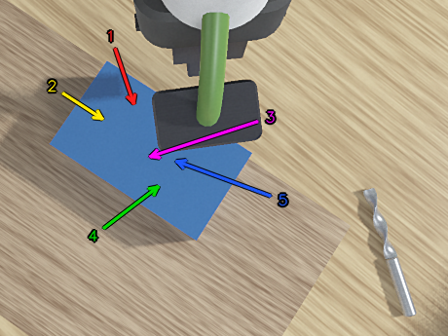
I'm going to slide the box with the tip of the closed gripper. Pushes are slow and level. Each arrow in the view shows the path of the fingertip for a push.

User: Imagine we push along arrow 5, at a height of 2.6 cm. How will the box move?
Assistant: It slides along with almost no turn.
